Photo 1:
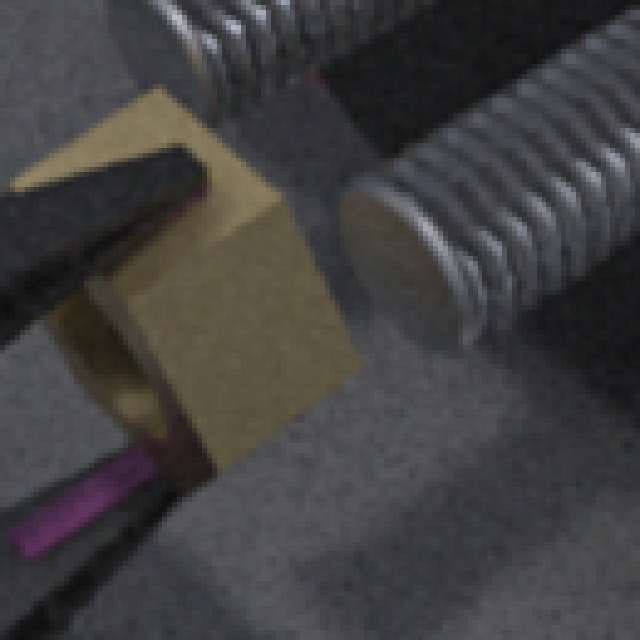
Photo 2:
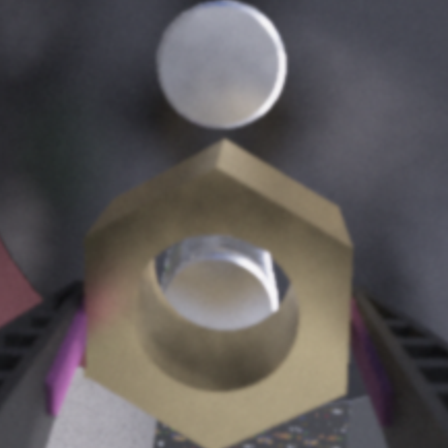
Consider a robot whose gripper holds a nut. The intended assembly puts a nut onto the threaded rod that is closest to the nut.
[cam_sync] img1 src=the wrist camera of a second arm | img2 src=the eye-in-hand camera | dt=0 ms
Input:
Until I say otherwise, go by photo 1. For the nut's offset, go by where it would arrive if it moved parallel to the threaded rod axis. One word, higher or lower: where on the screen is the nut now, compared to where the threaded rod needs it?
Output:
higher
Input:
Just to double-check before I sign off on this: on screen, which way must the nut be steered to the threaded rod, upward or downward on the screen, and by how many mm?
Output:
Downward, 12.2 mm
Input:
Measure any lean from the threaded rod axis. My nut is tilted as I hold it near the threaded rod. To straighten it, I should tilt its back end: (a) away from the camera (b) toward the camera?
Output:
b
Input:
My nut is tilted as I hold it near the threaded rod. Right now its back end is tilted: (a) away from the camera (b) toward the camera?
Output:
a
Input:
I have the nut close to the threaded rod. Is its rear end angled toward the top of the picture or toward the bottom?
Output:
Bottom
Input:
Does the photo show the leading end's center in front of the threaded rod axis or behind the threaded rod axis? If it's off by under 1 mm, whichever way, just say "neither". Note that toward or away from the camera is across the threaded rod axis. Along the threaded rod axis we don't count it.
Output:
Behind
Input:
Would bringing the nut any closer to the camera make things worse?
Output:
No
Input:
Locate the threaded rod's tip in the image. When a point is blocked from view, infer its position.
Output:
(399, 275)
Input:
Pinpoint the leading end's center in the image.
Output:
(243, 249)
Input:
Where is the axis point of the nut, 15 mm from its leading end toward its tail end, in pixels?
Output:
(139, 322)
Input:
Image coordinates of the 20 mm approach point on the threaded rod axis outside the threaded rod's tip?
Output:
(261, 367)
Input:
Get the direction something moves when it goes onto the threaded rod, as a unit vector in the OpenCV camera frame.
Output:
[0.76, -0.54, 0.36]
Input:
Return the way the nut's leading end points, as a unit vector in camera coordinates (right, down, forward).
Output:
[0.76, -0.57, 0.31]
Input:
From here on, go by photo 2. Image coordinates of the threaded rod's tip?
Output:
(217, 311)
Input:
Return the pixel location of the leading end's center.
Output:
(223, 264)
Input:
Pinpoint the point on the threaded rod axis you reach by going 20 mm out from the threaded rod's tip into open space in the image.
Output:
(216, 364)
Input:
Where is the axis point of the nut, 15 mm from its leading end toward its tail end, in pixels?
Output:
(217, 299)
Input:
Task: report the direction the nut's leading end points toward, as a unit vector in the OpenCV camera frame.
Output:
[0.11, -0.18, 0.98]
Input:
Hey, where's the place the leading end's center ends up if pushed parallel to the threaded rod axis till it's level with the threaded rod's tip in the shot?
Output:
(222, 241)
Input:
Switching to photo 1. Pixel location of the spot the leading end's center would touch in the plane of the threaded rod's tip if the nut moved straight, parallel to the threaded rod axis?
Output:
(320, 200)
